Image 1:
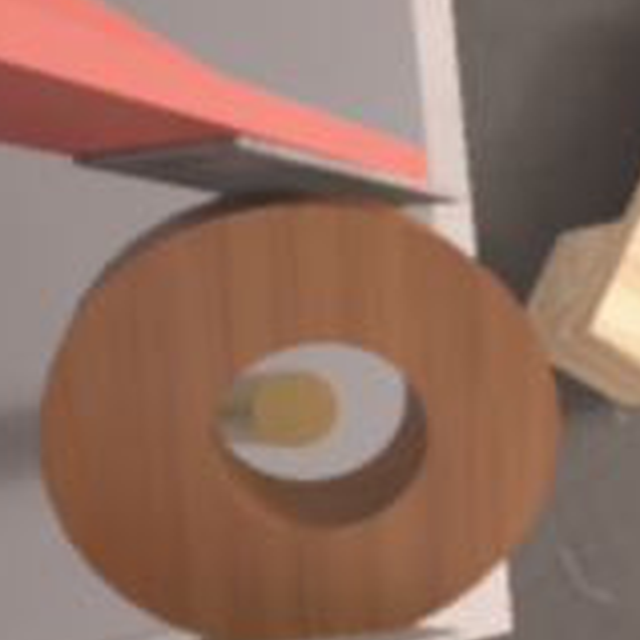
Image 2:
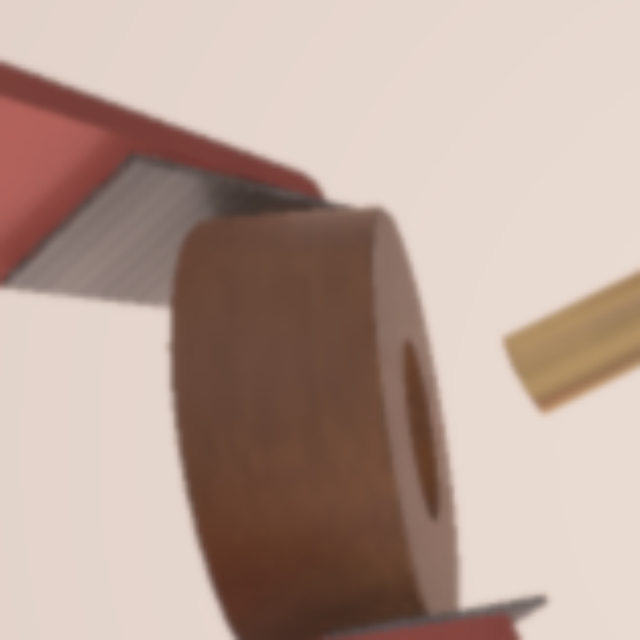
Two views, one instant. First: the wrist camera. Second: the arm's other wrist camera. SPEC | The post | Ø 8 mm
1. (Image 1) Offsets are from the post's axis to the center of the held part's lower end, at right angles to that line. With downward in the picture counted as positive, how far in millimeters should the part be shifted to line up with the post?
+1 mm
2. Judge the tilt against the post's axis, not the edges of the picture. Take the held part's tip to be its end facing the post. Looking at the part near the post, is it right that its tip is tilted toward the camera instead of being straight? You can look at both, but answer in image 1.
No
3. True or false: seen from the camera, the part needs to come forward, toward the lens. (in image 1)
False
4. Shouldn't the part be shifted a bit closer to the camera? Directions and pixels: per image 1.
No
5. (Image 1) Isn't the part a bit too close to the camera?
Yes
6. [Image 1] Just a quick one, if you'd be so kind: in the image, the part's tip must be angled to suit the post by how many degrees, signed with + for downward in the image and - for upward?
+15°
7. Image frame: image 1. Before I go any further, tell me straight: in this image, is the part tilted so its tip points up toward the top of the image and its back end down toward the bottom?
Yes
